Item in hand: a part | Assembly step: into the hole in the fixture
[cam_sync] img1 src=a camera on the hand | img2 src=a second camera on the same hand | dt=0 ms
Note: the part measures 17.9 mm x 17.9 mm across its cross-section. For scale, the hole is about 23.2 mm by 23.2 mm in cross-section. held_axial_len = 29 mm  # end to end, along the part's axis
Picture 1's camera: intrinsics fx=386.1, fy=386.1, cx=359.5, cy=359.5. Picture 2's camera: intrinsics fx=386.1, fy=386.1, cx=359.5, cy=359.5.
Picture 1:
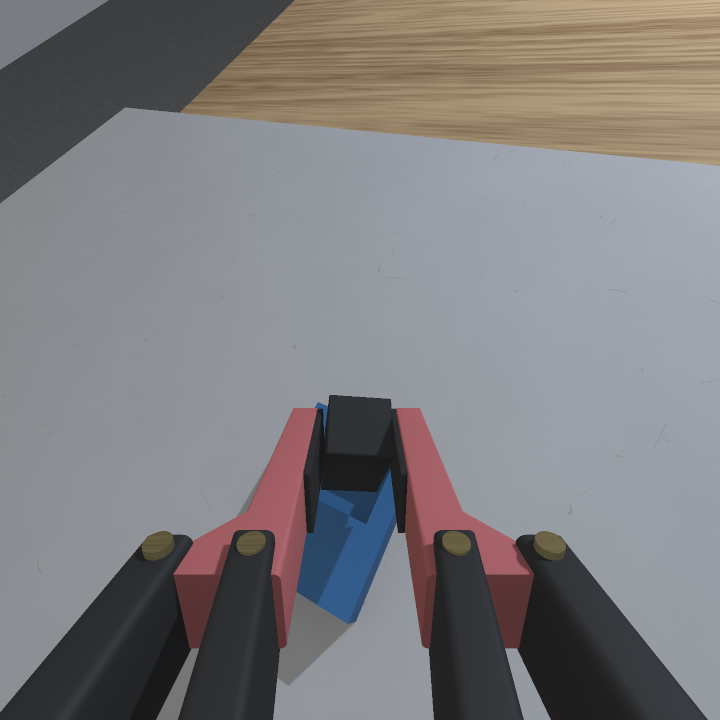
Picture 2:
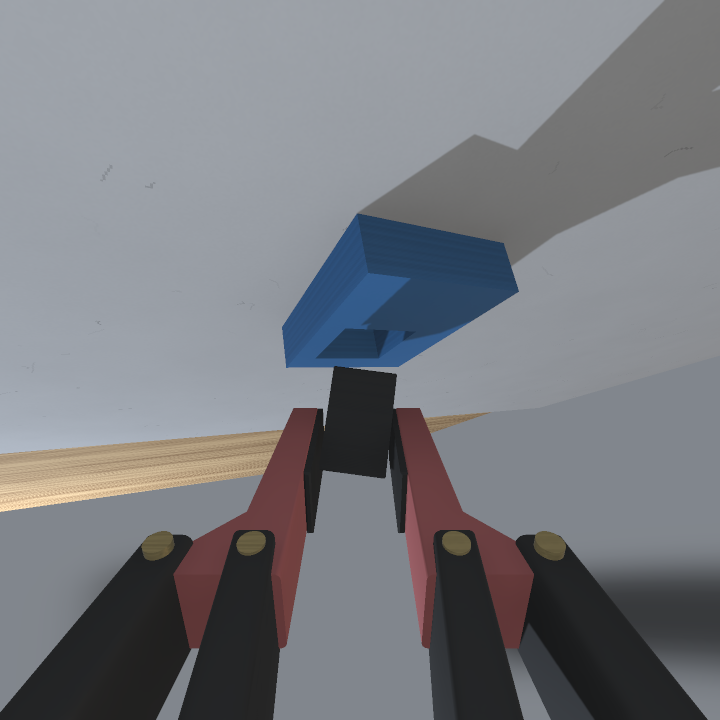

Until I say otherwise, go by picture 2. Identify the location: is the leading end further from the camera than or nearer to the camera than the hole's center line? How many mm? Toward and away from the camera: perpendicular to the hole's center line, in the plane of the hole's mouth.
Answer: 2 mm further

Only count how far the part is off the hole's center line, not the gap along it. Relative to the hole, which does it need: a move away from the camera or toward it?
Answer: toward

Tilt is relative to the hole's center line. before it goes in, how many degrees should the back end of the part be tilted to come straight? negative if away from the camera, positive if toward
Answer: +4.1°

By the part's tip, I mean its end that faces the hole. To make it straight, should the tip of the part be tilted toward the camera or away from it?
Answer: The tip should be tilted 4.1° away from the camera.

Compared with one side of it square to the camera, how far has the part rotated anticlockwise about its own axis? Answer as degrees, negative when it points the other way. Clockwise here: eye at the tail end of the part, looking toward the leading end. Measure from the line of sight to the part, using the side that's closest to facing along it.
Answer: 0.6

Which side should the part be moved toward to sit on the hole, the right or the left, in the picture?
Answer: right

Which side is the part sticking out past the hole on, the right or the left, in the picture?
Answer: left

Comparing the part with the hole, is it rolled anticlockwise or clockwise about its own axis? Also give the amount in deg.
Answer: 26.5° anticlockwise

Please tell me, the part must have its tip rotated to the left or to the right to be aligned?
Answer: To the left.

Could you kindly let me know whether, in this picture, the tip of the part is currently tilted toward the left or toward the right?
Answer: The tip is tilted toward the right.
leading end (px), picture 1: [349, 464]
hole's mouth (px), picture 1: [350, 476]
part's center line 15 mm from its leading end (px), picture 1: [354, 445]
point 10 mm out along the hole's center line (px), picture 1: [345, 468]
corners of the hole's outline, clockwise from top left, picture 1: [337, 435], [394, 459], [366, 524], [306, 493]
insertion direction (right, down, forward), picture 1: [0.16, 0.52, 0.84]
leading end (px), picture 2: [365, 375]
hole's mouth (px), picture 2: [363, 345]
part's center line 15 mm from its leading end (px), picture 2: [358, 425]
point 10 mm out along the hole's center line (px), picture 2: [369, 376]
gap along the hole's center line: 9 mm
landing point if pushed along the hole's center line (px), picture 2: [360, 347]
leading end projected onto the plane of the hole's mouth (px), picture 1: [354, 471]

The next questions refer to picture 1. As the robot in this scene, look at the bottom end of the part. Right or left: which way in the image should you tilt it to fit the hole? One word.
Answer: right

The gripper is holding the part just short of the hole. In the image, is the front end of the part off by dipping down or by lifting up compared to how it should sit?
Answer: down

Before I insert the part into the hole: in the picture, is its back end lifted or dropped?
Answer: Lifted
